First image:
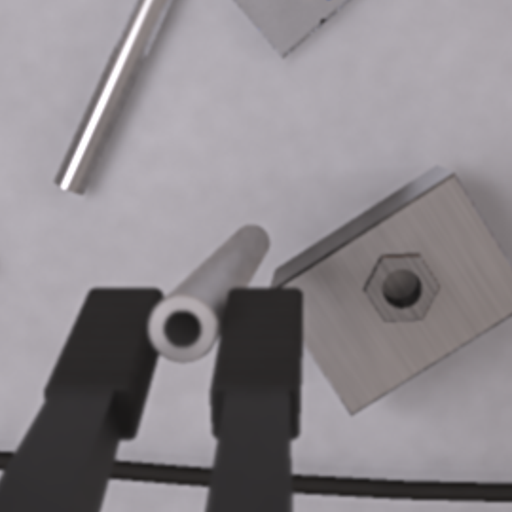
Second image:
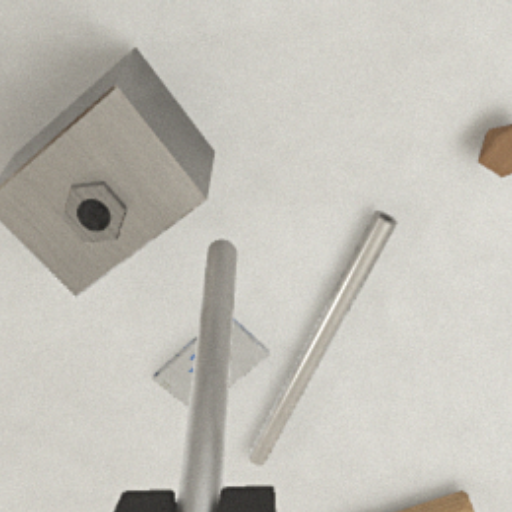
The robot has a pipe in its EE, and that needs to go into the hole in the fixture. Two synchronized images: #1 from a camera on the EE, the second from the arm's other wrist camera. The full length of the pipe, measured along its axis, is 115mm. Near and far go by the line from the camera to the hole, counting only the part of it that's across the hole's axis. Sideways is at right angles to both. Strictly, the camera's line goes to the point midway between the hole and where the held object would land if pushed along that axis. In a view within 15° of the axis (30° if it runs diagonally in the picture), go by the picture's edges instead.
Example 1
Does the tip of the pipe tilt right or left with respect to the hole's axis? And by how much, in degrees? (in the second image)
1° left

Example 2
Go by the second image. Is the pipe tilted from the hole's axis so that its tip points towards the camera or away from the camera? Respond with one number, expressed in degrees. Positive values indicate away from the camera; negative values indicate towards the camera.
-1

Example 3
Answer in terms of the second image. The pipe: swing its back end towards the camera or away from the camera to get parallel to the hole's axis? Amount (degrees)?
1° towards
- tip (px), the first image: (251, 242)
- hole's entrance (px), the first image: (402, 288)
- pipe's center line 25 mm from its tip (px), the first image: (242, 253)
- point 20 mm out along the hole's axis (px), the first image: (409, 303)
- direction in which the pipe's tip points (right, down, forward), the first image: [0.01, -0.13, 0.99]
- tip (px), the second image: (222, 253)
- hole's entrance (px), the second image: (93, 215)
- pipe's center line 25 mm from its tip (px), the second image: (218, 298)
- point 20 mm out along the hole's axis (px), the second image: (80, 247)
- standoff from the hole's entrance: 3.7 mm
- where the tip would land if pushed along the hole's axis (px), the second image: (222, 247)
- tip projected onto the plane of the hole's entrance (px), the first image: (252, 241)
